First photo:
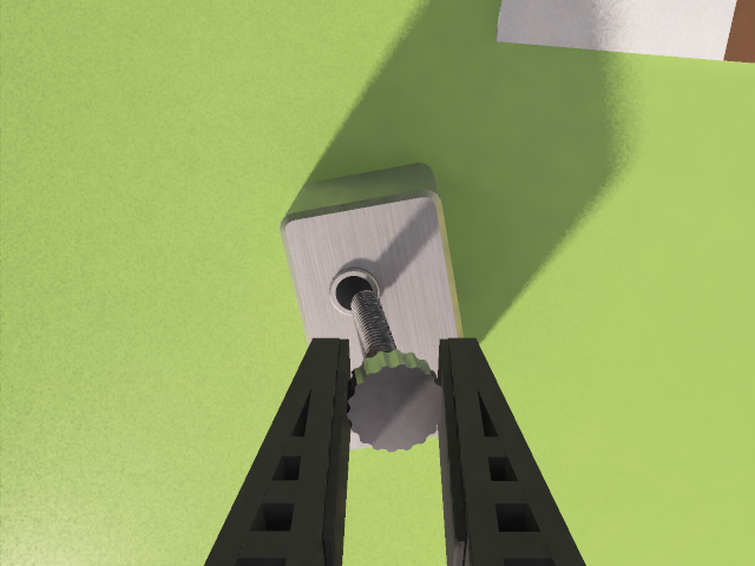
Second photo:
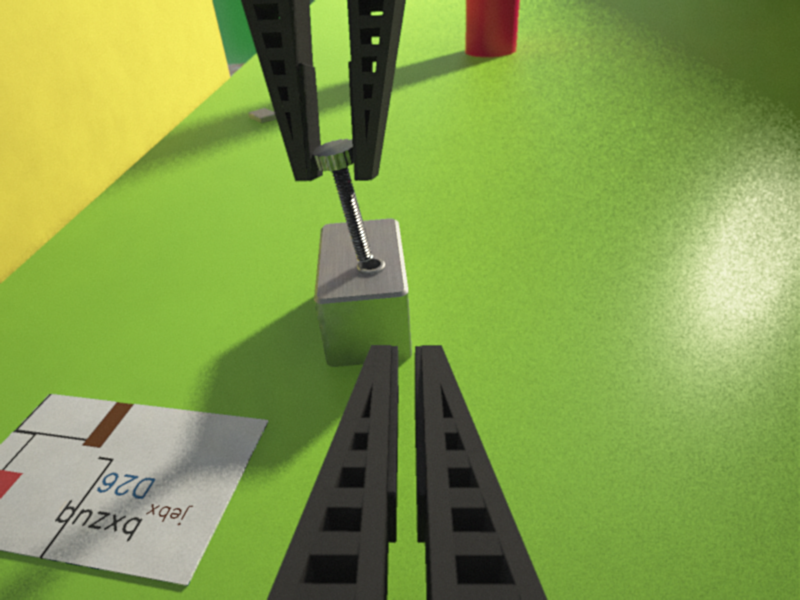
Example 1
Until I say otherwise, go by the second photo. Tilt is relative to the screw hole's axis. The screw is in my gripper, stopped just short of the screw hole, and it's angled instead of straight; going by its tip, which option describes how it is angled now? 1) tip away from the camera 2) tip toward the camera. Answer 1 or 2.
2

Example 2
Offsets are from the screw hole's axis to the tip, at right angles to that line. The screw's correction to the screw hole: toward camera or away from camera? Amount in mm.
Toward camera, 2.0 mm.

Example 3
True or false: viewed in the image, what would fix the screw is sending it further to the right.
True

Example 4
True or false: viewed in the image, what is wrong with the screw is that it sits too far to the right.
False

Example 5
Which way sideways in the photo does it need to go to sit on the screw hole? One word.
right

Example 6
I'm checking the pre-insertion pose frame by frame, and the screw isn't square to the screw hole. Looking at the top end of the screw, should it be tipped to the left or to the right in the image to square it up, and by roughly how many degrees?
To the right, about 8°
